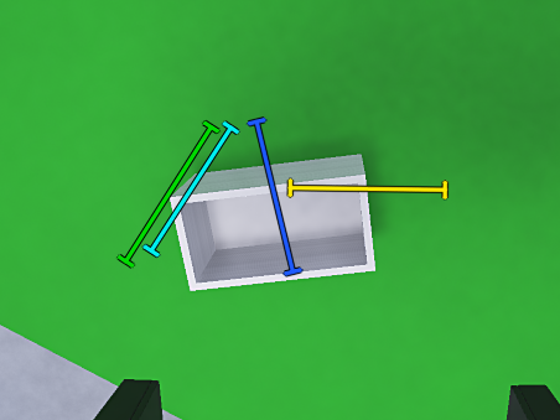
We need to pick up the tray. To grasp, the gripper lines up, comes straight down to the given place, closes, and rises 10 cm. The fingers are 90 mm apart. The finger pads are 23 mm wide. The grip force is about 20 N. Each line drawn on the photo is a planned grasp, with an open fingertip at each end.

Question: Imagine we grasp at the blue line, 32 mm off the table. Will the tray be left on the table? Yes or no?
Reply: No
